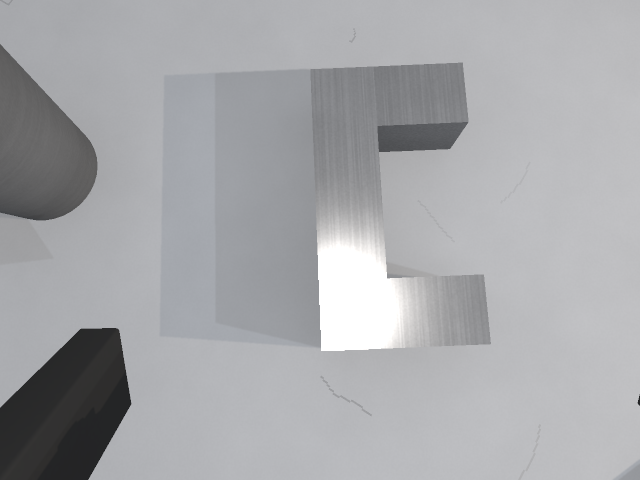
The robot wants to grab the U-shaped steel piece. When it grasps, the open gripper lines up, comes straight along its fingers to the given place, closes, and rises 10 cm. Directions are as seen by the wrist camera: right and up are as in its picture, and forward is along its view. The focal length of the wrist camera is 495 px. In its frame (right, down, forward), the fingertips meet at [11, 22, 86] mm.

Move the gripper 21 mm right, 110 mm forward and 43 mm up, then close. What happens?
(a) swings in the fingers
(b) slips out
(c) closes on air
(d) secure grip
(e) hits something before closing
d

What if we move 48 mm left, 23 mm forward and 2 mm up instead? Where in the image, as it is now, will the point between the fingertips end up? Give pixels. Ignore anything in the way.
[151, 333]

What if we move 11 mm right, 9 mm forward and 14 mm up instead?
[435, 281]
